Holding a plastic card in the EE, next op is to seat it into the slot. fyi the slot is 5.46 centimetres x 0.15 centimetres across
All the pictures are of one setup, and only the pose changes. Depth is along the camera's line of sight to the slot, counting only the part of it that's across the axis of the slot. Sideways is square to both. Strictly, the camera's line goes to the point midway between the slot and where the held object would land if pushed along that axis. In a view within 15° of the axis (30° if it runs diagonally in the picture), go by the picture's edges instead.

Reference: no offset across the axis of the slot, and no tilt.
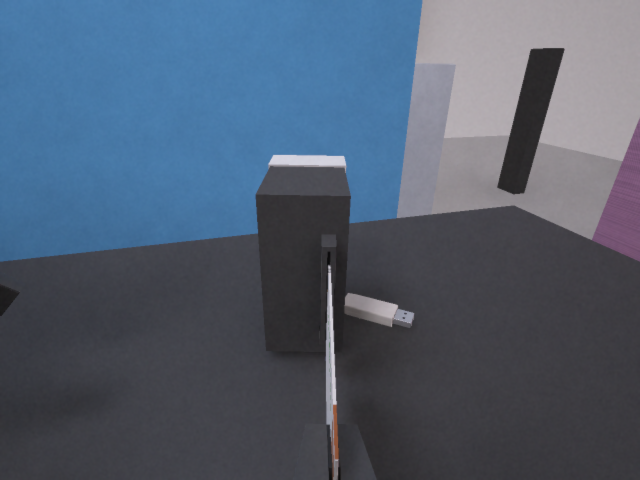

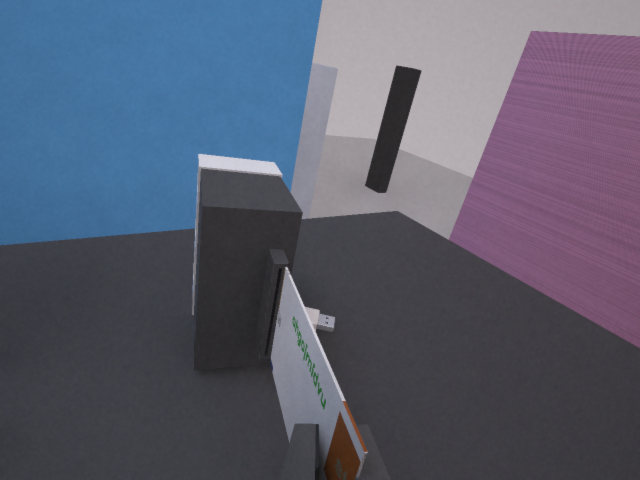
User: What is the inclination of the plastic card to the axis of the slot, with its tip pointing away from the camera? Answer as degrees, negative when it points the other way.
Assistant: 3
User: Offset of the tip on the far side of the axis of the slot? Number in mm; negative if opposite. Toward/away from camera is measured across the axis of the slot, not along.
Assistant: -6
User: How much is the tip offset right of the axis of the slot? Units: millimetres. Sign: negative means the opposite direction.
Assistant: 2
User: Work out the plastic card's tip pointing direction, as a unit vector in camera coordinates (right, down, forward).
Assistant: [-0.29, -0.43, 0.85]
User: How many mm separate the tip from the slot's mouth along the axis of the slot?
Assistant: 10 mm

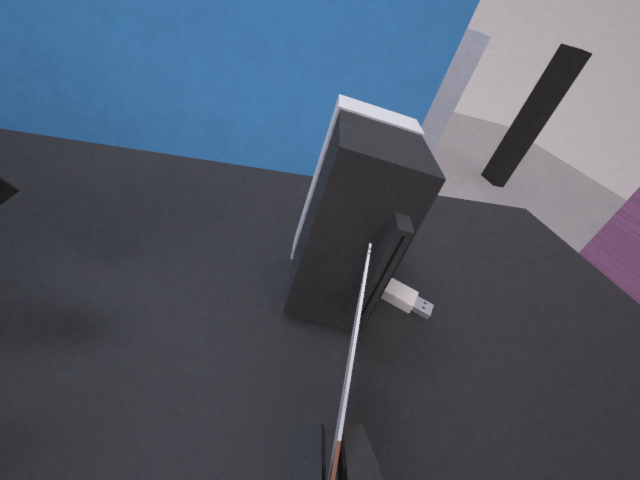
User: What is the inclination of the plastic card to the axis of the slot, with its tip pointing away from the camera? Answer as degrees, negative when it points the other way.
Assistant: -6
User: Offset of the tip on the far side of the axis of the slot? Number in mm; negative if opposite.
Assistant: -2
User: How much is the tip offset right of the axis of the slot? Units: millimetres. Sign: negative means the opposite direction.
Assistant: -7
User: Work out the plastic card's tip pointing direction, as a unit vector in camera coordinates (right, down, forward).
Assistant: [0.21, -0.67, 0.72]
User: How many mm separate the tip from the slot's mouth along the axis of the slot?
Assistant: 4 mm

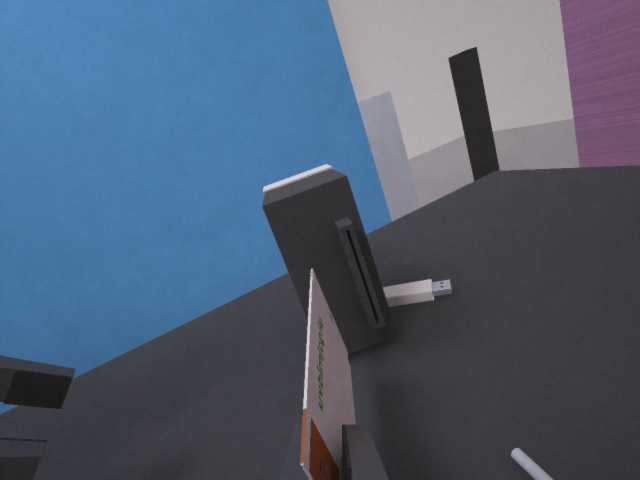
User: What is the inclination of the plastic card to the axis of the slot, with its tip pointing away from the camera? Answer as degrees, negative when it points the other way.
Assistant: -7
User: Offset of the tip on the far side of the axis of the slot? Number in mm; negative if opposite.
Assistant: 3
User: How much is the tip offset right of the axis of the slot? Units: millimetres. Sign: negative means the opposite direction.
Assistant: -22
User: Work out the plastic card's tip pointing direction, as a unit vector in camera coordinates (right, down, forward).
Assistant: [0.01, -0.44, 0.90]
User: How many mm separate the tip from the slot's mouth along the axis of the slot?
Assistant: 14 mm

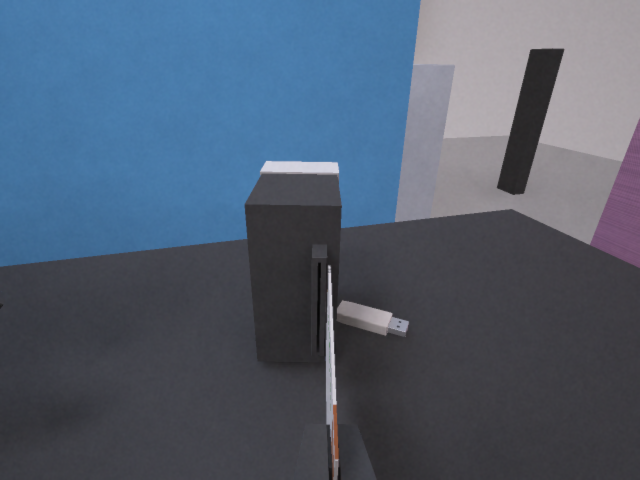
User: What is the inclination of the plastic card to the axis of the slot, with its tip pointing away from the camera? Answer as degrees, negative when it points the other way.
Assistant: 0
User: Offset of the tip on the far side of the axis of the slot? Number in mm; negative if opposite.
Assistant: -3
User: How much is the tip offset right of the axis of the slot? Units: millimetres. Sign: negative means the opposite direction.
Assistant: 5
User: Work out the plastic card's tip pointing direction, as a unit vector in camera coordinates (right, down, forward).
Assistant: [0.01, -0.44, 0.90]
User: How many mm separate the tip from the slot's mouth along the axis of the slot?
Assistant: 7 mm

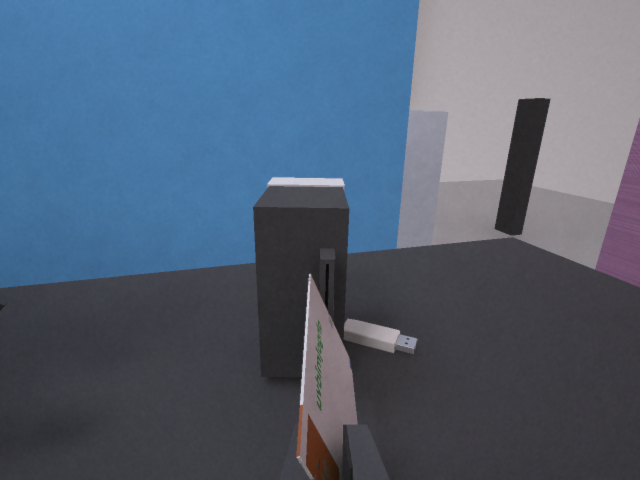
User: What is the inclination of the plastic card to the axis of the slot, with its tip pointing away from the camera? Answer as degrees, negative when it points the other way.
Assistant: -4
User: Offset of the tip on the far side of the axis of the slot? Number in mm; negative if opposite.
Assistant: 1
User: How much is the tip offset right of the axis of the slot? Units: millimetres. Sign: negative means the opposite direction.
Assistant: 2
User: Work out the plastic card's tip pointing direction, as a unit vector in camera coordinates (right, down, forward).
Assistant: [0.01, -0.40, 0.92]
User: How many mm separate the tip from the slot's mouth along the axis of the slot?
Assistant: 2 mm

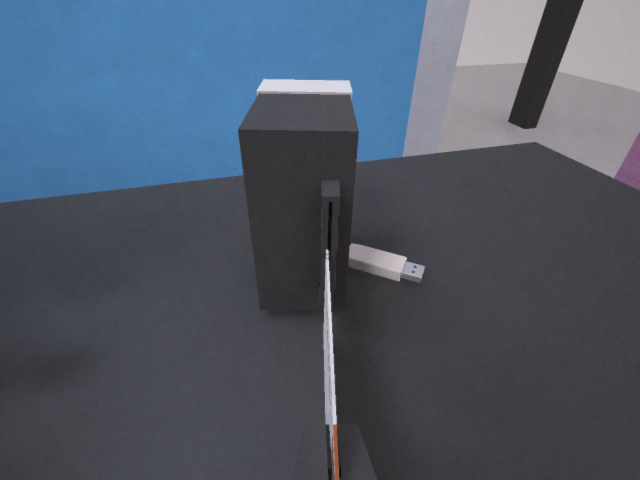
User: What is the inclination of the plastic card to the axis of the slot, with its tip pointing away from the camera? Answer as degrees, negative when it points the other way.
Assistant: 0
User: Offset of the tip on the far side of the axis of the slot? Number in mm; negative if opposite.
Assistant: 20
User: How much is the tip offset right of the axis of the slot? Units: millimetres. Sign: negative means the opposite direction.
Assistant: -2
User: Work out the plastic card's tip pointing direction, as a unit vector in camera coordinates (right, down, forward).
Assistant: [-0.01, -0.59, 0.81]
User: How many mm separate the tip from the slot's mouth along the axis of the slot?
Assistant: 3 mm

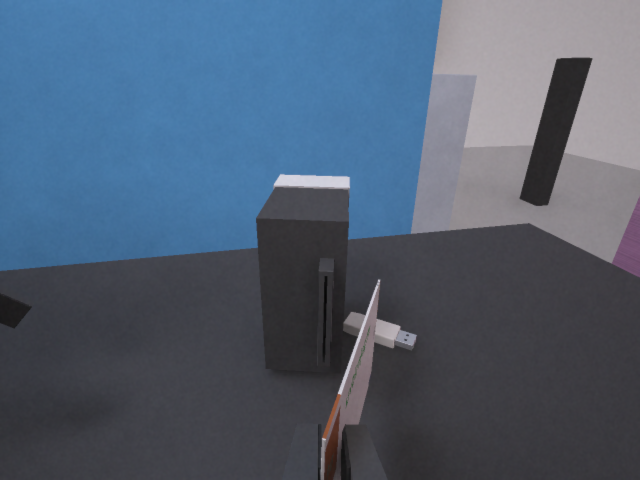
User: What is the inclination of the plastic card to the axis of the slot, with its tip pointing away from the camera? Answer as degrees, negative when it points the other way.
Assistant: 6
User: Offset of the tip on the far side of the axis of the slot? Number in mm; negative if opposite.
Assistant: -4
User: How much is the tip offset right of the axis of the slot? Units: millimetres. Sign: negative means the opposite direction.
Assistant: 24
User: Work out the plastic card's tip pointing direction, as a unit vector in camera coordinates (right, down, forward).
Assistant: [0.30, -0.33, 0.90]
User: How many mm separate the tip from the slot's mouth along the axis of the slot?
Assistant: 11 mm
